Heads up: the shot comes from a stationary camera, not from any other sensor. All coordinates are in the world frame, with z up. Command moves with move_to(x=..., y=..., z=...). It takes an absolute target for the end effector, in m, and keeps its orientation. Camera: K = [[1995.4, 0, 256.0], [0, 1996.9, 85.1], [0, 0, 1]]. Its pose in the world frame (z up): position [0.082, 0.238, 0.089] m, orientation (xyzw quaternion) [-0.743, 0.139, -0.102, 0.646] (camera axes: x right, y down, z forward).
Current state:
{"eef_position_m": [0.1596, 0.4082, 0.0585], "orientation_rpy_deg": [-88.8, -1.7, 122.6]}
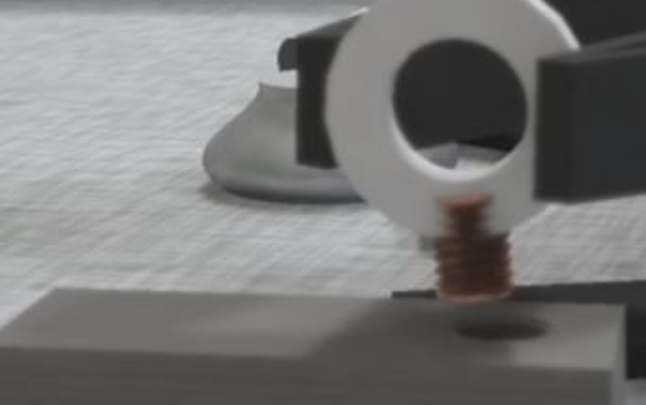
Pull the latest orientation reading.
[-88.8, -1.7, 122.6]
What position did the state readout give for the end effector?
[0.1596, 0.4082, 0.0585]
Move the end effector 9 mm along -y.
move_to(x=0.1596, y=0.3992, z=0.0585)
